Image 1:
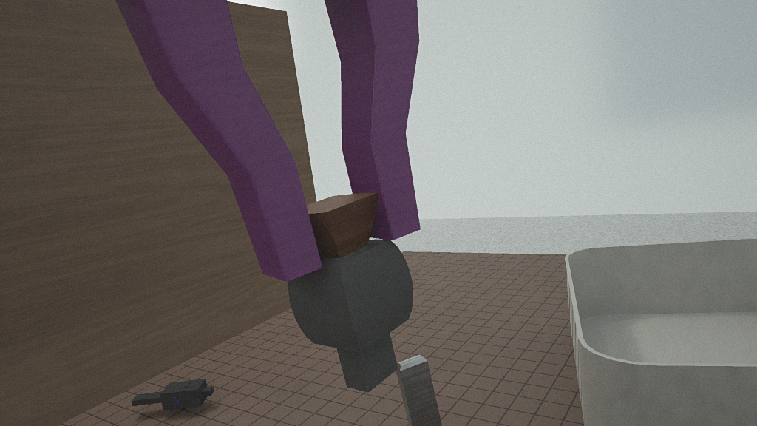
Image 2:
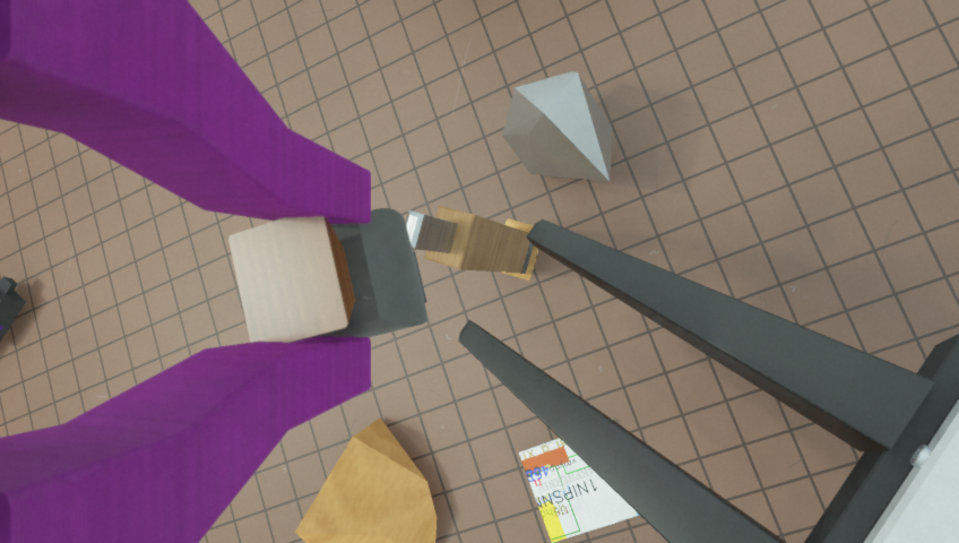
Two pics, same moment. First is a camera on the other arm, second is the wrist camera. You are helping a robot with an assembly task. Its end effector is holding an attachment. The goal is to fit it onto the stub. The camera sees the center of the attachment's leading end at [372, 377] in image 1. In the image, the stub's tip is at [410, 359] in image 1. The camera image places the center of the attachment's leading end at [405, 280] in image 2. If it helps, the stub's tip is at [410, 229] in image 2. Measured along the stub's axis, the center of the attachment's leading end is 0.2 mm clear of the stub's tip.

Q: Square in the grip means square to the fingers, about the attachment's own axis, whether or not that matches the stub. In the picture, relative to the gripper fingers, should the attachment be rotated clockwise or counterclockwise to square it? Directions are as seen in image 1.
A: It should be rotated clockwise.
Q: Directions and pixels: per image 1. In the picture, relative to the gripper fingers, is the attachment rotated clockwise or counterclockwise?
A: It's rotated counterclockwise.
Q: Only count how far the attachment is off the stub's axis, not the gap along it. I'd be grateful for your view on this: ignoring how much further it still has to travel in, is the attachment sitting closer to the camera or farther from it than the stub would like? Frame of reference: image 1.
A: closer
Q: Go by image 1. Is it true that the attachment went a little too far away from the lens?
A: No
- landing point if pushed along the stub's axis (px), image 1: [373, 378]
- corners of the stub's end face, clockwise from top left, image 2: [409, 214], [417, 217], [410, 243], [402, 241]
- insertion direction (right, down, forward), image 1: [0.22, 0.96, 0.17]
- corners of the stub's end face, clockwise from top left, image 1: [398, 362], [419, 354], [422, 357], [400, 365]
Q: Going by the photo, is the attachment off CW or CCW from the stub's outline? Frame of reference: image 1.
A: It's off 30° CCW.
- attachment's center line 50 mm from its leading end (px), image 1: [330, 207]
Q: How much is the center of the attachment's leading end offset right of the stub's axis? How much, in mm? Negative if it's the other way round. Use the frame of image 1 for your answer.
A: -11.6
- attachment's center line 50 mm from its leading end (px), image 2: [289, 280]
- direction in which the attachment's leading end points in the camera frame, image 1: [0.22, 0.96, 0.17]
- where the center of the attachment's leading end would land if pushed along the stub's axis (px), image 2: [405, 280]
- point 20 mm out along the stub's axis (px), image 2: [373, 222]
